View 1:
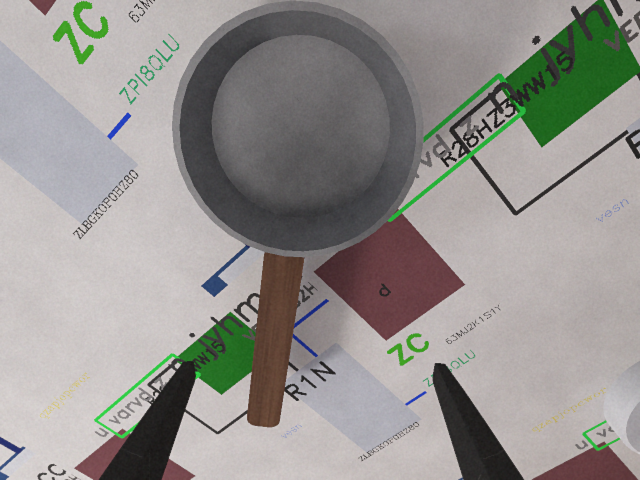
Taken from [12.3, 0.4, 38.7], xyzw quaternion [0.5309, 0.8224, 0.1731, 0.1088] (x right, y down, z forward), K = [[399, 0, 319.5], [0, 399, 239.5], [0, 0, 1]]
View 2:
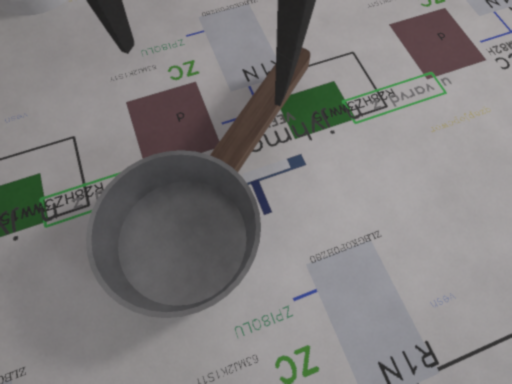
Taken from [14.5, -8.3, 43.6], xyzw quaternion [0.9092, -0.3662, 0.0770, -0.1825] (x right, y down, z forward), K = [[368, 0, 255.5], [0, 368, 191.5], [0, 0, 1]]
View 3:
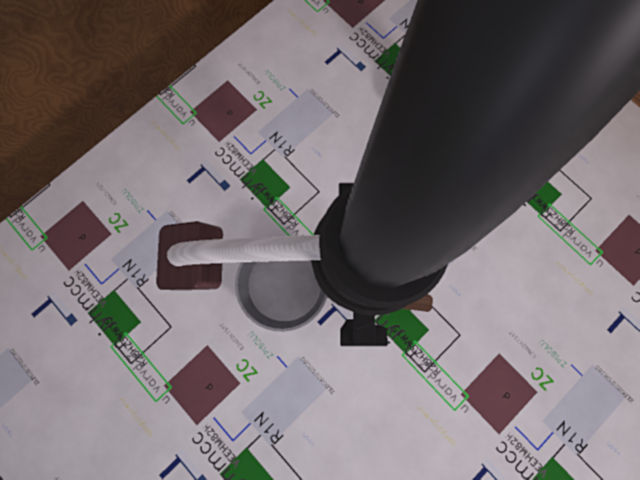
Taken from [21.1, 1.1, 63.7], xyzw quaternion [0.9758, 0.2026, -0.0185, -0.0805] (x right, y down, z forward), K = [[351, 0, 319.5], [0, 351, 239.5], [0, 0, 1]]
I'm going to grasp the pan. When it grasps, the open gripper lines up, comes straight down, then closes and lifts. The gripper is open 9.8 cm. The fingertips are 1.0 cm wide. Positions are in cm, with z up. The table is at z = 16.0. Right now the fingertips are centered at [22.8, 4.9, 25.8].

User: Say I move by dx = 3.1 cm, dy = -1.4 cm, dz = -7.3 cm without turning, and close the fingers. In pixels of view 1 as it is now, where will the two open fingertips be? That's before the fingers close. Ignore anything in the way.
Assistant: [190, 314] and [353, 315]

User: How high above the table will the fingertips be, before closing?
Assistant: 2.5 cm

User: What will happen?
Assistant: It swings in the fingers, since they grip too far from its center of mass.
